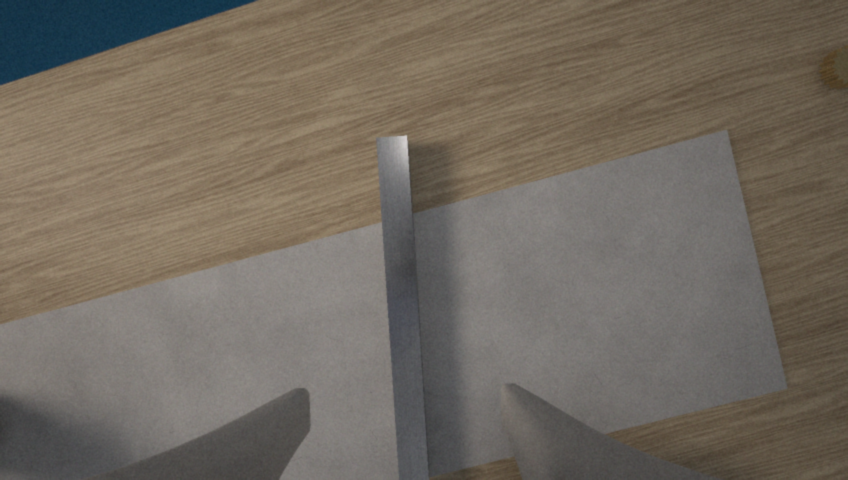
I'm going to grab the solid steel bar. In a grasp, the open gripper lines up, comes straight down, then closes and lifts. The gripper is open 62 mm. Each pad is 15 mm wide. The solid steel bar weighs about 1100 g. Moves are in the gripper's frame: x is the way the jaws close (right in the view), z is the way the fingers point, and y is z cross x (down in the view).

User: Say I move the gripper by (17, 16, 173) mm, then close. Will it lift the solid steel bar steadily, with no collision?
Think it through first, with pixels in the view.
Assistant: Open fingertips: (402, 321) and (482, 319)
Their height above the table: 13 mm
Way in: a finger hits the solid steel bar at (401, 317).
Answer: No.
